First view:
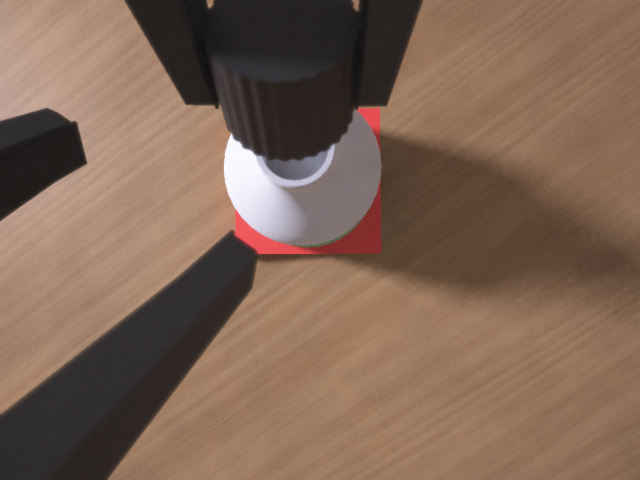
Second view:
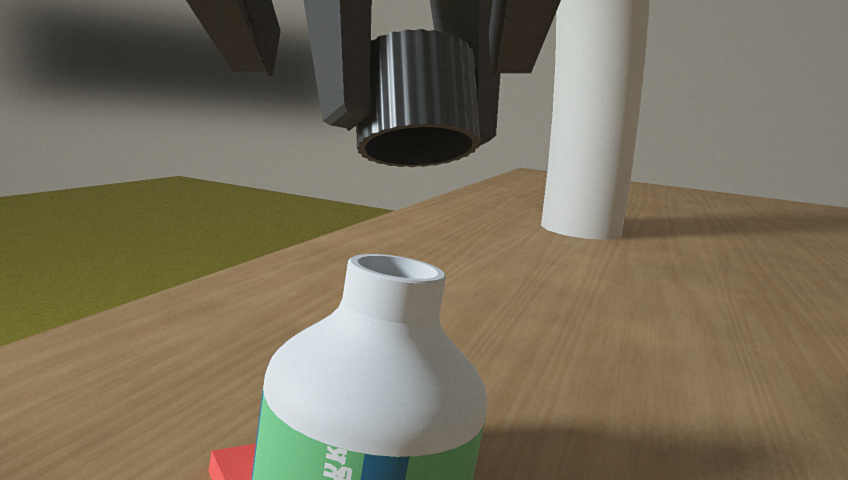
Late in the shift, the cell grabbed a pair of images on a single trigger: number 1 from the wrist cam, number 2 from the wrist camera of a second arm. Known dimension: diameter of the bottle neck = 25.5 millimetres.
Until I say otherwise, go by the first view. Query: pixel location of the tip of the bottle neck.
[294, 146]

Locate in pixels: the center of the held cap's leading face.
[289, 108]

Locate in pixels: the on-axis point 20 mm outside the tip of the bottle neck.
[287, 128]

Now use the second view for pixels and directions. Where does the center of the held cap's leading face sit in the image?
[418, 147]

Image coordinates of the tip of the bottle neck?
[397, 266]

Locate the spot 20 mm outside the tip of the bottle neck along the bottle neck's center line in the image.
[410, 190]

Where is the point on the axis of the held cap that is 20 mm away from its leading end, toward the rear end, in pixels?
[414, 74]

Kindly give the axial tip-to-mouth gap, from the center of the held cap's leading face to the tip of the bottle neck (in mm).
30.7 mm

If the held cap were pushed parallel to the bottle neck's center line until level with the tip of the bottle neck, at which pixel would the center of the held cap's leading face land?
[399, 264]

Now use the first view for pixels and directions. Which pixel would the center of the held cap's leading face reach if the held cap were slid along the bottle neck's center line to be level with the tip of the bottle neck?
[299, 140]

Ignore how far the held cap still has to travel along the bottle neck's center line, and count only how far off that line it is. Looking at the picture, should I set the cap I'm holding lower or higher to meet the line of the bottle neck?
lower

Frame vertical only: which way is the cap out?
Toward the top

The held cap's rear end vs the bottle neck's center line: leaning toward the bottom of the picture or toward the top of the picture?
Up

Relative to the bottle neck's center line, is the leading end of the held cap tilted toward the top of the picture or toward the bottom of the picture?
Down

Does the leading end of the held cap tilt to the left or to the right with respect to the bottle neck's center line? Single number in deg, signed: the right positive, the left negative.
-1

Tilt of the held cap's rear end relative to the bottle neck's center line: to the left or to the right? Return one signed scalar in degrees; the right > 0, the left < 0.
+1
